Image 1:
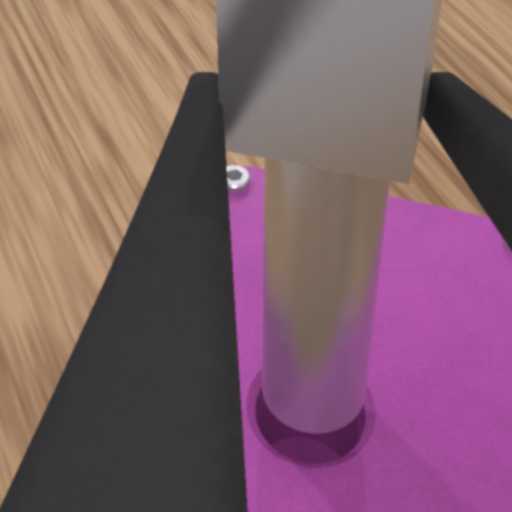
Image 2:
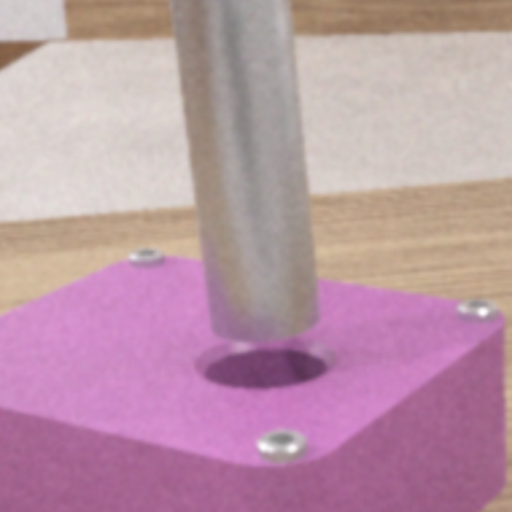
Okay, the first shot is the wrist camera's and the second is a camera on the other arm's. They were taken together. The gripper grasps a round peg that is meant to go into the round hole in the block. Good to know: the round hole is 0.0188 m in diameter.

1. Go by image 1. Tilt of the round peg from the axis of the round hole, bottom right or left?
Right
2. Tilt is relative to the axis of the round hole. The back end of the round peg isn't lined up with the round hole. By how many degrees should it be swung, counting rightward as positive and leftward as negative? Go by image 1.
+2°
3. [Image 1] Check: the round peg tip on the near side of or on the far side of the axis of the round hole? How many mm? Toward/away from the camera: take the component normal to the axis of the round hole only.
0 mm
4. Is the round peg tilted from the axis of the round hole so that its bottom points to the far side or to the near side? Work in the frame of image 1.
Near side
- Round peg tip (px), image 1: (313, 387)
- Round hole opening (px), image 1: (310, 407)
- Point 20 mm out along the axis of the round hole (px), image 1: (319, 336)
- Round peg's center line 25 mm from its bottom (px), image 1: (319, 286)
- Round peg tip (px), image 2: (265, 321)
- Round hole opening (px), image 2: (265, 361)
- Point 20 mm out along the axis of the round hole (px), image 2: (258, 235)
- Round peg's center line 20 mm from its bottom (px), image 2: (251, 194)
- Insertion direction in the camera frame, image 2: [0.06, 0.95, 0.31]
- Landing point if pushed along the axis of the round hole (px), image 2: (268, 361)
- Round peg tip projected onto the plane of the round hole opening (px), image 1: (310, 409)
